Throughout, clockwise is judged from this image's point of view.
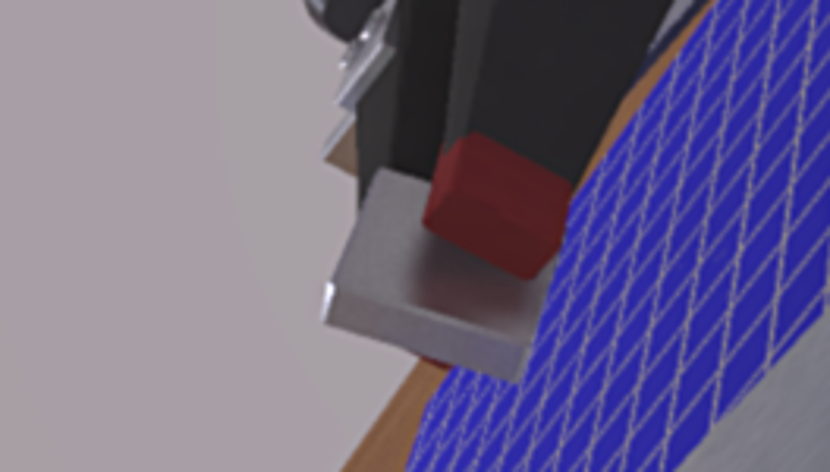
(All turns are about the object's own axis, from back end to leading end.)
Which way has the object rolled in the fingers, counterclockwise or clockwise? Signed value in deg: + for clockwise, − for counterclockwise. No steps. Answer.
-18

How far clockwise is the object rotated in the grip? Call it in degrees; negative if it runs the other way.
-18
